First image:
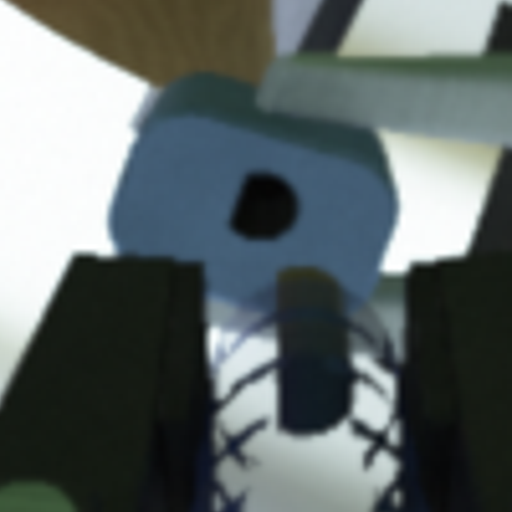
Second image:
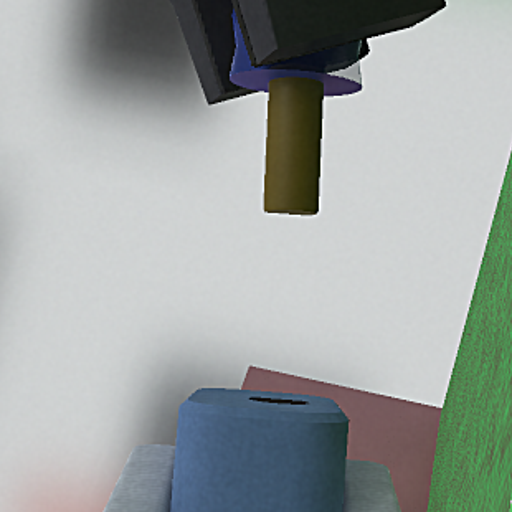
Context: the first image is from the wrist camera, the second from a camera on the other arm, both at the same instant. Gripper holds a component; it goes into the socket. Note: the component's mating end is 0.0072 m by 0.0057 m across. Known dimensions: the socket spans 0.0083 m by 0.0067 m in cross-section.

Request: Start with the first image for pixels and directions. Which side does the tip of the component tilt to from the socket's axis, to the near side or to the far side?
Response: Near side
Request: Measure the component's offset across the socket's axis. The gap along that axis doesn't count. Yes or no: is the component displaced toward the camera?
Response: No
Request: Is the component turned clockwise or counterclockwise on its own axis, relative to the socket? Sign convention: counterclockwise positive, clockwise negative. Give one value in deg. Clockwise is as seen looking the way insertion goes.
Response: +18
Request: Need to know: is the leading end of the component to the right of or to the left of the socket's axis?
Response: Right
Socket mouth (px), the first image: (260, 206)
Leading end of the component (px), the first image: (301, 299)
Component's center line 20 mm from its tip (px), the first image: (304, 397)
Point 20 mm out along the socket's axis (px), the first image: (253, 264)
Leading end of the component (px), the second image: (290, 212)
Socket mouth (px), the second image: (278, 400)
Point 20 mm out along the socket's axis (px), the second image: (290, 251)
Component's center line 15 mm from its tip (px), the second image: (295, 98)
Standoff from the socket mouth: 24.8 mm
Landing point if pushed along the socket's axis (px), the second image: (276, 403)
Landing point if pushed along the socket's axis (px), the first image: (301, 221)
